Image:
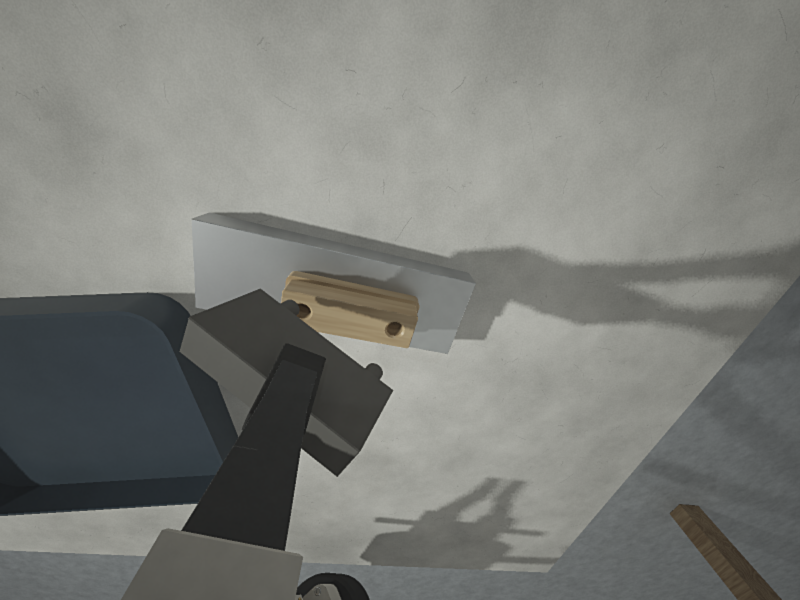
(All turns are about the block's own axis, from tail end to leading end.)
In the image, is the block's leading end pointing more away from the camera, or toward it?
Away

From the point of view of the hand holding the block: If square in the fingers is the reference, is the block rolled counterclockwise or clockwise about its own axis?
Clockwise
